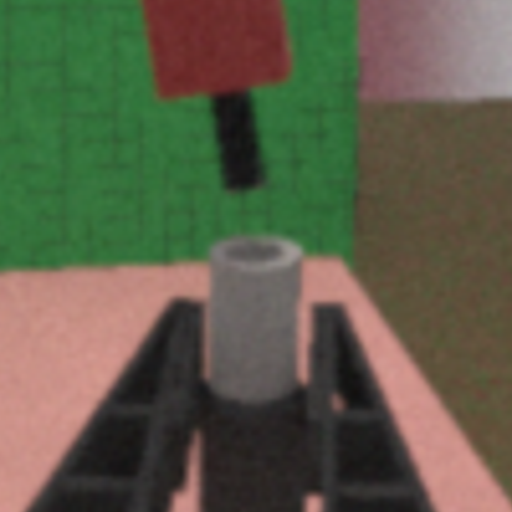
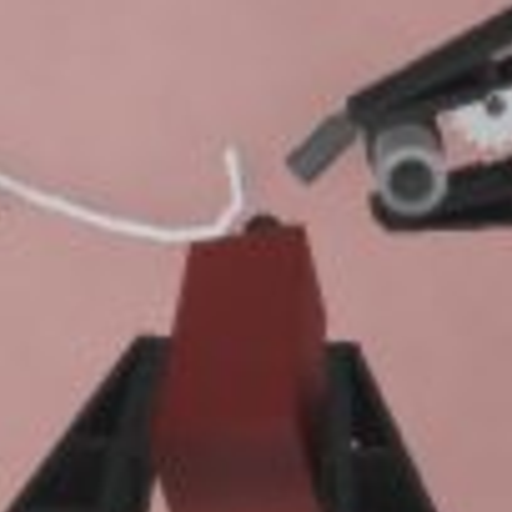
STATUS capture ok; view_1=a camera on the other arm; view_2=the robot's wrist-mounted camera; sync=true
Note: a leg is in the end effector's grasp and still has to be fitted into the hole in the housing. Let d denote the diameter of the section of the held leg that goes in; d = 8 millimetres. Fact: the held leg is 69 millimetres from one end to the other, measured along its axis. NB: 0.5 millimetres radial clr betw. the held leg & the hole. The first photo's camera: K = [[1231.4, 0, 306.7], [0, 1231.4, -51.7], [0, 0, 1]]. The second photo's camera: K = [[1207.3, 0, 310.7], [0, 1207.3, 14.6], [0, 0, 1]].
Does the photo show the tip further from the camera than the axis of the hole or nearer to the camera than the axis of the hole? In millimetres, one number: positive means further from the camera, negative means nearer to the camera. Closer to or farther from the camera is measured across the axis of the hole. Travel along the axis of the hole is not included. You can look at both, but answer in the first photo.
+29.6
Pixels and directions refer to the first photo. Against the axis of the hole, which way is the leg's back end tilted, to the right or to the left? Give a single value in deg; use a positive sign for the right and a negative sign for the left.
-10
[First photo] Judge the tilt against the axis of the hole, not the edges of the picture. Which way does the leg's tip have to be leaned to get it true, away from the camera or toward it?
Away
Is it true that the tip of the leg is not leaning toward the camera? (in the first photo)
No
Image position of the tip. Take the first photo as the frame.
(245,187)
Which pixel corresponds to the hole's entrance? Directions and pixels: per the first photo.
(255,252)
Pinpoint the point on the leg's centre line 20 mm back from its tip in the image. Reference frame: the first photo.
(225,69)
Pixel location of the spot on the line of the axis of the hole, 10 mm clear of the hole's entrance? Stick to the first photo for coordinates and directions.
(256,183)
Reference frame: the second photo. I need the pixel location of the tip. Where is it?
(263,230)
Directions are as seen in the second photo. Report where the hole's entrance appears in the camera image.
(411,180)
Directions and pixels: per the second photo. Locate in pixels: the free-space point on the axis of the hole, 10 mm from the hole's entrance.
(414,197)
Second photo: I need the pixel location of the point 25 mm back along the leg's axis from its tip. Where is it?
(256,305)
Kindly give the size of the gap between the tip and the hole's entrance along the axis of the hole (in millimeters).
0.8
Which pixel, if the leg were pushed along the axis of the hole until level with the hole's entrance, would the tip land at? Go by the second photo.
(264,229)
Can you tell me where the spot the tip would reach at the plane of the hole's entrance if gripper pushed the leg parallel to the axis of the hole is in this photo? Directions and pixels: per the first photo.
(245,191)
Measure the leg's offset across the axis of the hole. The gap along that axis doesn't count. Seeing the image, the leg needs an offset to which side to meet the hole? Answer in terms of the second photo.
The right
